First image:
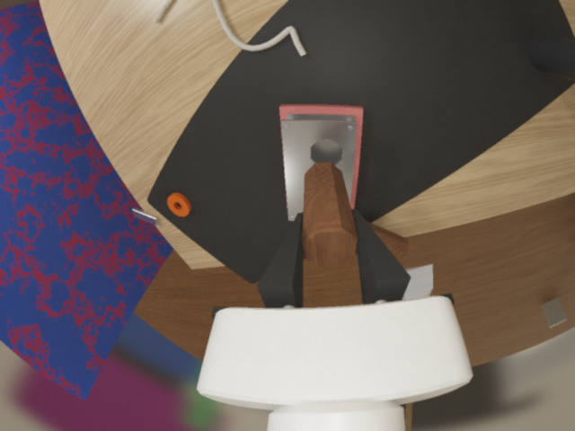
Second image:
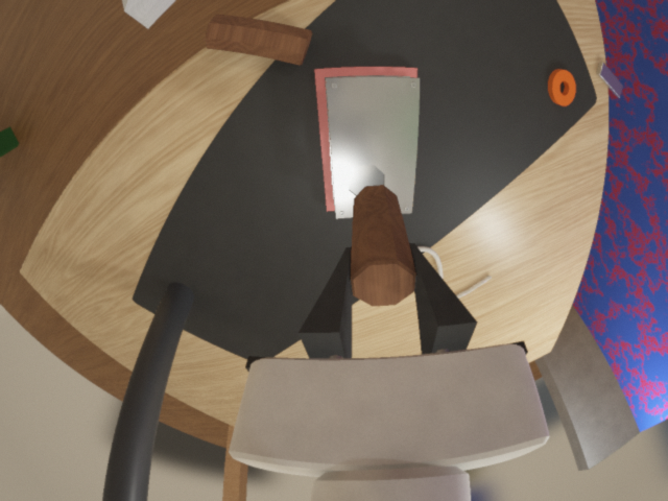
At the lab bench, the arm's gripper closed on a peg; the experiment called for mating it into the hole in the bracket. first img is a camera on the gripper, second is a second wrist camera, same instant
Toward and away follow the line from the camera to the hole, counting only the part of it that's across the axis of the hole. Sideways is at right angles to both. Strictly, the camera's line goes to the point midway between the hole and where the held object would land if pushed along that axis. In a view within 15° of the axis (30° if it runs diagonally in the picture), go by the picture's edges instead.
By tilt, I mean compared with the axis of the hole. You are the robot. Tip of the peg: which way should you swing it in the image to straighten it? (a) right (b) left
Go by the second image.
b
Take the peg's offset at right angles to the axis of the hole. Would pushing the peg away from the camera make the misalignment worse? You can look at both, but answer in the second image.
No
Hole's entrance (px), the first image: x=326, y=154
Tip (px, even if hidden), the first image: x=323, y=178
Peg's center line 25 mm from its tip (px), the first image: x=325, y=196
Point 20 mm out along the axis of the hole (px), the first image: x=324, y=163
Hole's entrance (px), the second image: x=366, y=182
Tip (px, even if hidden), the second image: x=375, y=204
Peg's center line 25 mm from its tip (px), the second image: x=377, y=224
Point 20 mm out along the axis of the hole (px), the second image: x=370, y=193
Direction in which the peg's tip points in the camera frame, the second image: [0.07, -0.62, 0.78]
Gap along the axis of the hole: 42.1 mm
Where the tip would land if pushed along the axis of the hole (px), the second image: x=365, y=179
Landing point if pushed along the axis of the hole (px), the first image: x=326, y=157
